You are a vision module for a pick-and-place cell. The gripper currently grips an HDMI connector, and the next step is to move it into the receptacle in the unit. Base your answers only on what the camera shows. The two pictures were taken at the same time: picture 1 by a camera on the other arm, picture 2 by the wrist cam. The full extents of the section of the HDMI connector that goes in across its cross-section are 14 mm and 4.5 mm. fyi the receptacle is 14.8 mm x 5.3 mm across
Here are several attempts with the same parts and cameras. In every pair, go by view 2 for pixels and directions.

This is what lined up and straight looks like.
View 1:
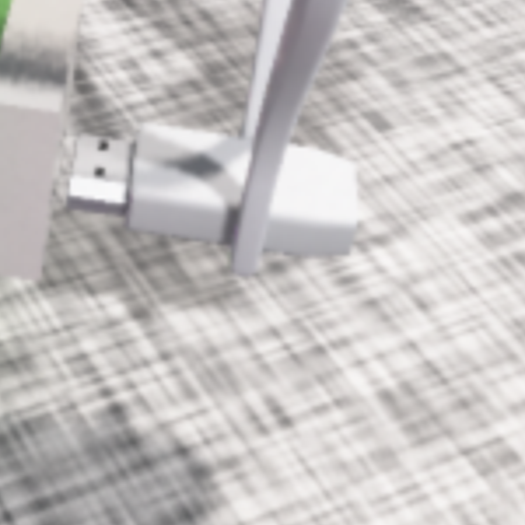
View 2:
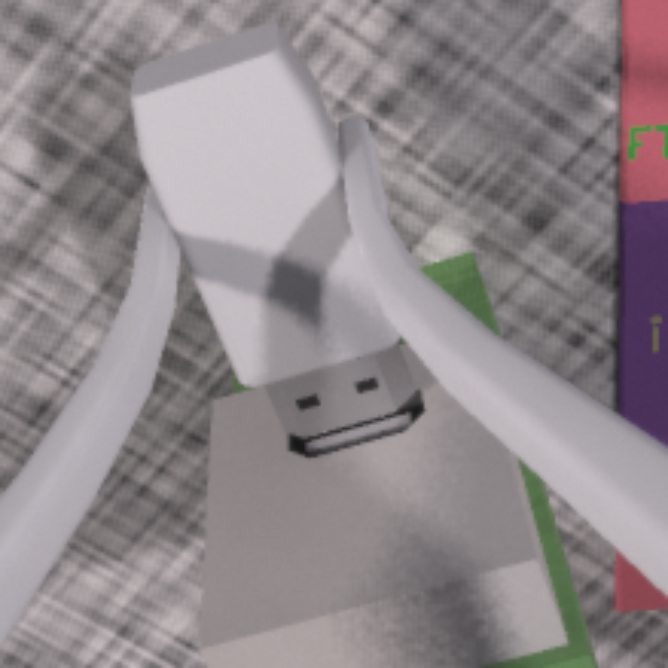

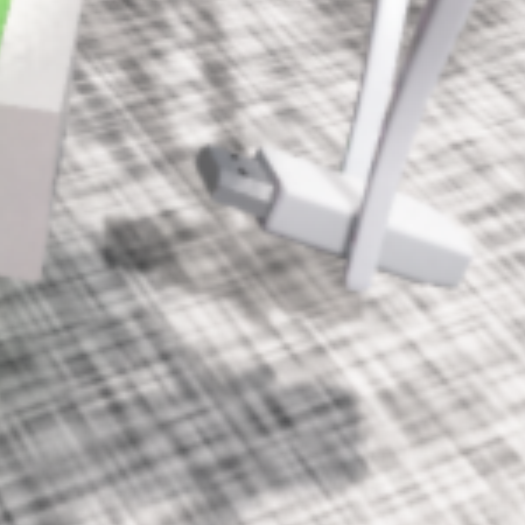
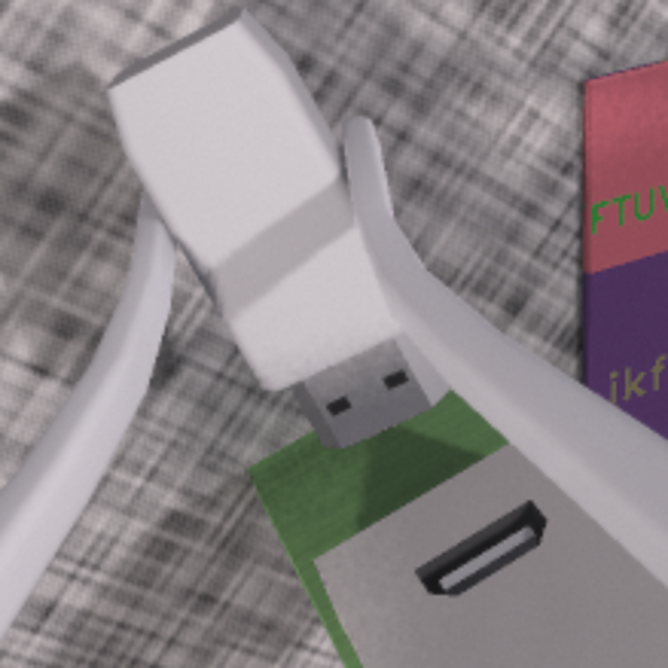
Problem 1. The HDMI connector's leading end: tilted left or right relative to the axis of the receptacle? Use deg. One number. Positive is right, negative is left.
9

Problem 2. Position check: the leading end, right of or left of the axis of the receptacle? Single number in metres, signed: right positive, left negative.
-0.005

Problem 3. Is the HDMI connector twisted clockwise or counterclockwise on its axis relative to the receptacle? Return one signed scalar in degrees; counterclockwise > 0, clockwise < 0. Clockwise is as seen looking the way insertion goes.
-20

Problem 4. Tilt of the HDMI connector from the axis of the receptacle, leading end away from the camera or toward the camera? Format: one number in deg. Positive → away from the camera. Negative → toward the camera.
-16

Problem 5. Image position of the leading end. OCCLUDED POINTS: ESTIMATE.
(387, 417)

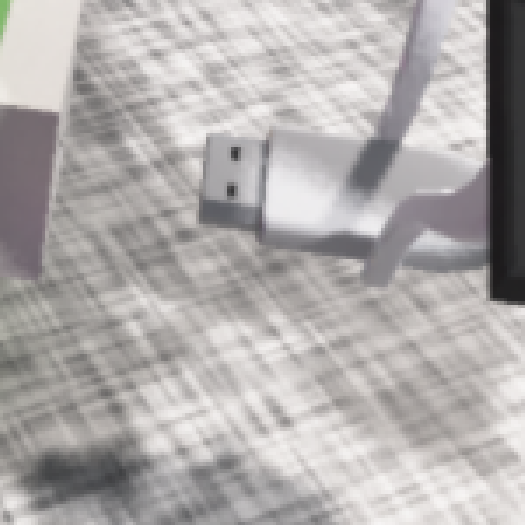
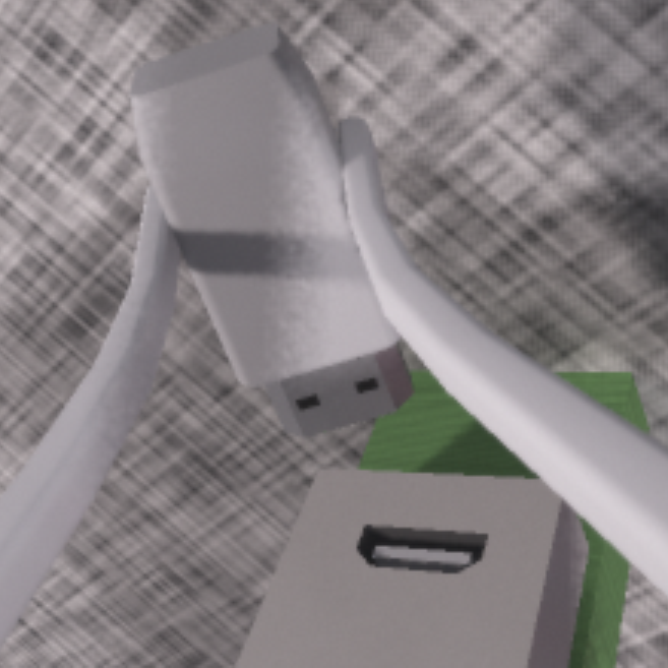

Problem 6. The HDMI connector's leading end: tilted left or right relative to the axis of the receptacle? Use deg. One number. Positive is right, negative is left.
0

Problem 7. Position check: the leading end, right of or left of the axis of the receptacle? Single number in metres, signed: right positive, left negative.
-0.001

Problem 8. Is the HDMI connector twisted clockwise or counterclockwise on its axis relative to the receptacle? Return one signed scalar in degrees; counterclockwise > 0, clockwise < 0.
23

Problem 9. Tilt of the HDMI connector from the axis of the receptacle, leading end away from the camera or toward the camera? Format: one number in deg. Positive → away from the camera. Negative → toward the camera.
0

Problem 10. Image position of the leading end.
(349, 411)

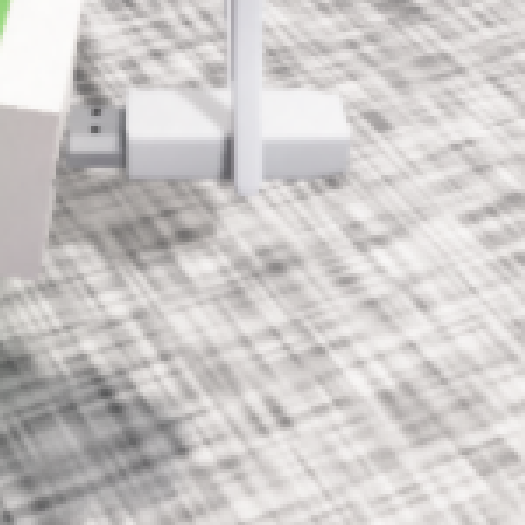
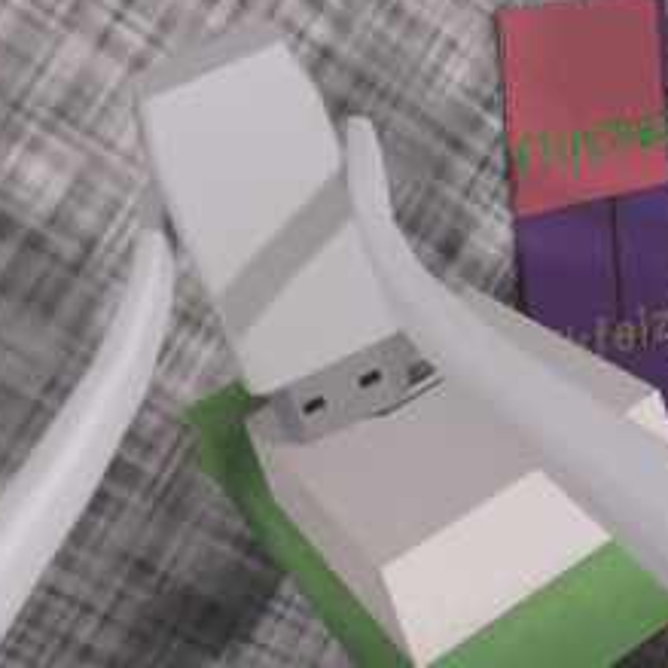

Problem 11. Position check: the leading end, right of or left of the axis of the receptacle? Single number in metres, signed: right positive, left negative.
-0.007

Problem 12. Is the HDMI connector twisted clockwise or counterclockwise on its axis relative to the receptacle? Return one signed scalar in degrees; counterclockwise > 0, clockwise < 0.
-13

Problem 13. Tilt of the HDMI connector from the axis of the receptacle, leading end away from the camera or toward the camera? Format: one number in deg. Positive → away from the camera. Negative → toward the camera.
9

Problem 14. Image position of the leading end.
(349, 411)

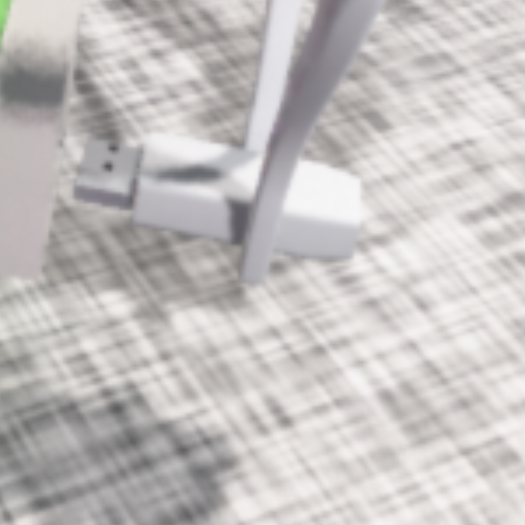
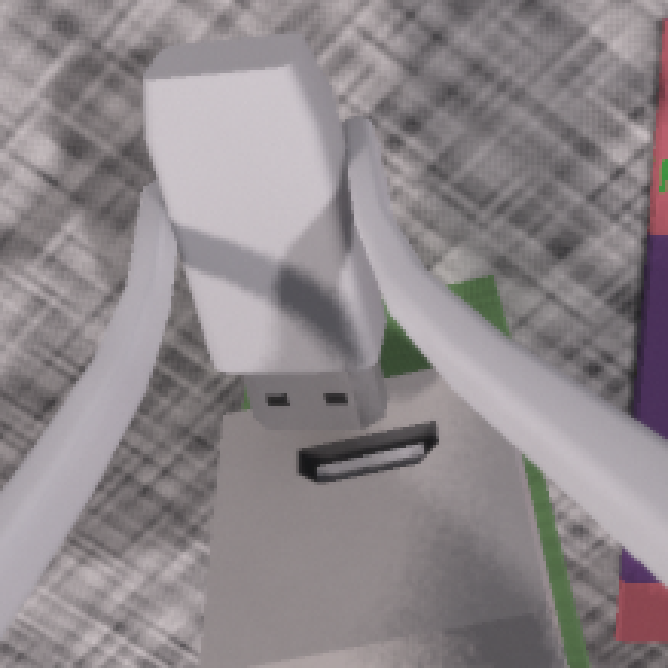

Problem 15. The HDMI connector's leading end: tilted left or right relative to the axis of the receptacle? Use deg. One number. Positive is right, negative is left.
-4

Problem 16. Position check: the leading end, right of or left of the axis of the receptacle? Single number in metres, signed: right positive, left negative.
-0.003

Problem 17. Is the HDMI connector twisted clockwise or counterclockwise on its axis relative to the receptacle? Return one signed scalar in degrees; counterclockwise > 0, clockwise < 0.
-12

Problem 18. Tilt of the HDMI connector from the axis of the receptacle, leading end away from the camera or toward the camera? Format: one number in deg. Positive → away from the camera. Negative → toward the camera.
1

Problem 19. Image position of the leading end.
(319, 416)
